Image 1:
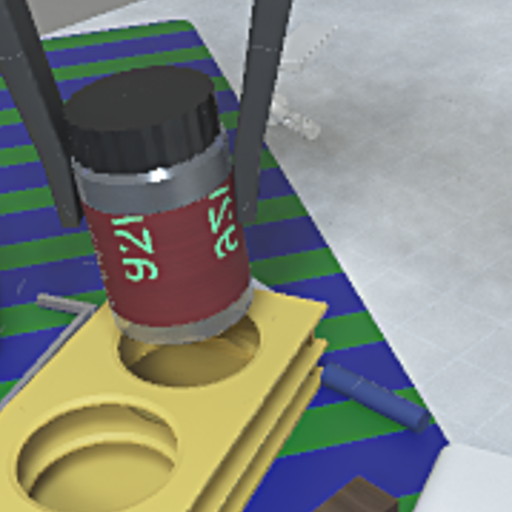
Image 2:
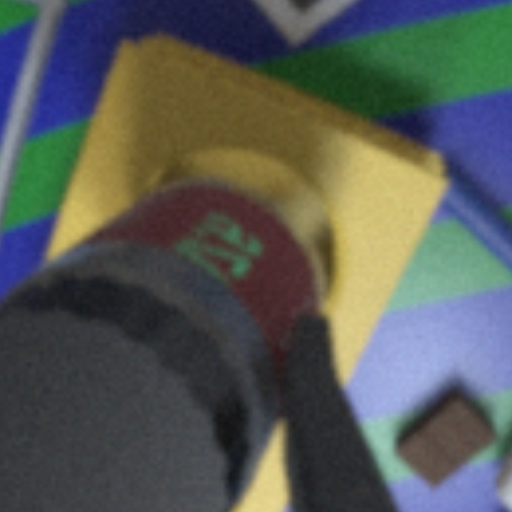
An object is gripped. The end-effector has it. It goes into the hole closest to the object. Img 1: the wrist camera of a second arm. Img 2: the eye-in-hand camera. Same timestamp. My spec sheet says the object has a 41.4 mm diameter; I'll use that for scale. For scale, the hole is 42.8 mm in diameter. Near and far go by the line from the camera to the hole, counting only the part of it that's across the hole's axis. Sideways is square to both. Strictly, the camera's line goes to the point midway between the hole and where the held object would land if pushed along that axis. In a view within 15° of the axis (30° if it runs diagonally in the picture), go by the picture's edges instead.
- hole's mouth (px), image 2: (226, 259)
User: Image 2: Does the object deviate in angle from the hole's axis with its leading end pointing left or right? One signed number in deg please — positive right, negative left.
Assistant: 5
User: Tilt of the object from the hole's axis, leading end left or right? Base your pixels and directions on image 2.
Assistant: right
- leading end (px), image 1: (184, 306)
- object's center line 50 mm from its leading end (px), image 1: (150, 153)
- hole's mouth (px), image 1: (188, 338)
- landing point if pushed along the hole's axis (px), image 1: (188, 341)
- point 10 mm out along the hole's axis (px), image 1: (185, 311)
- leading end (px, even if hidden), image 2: (214, 288)
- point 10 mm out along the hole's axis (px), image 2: (217, 274)
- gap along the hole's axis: 13 mm
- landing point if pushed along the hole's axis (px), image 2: (226, 266)
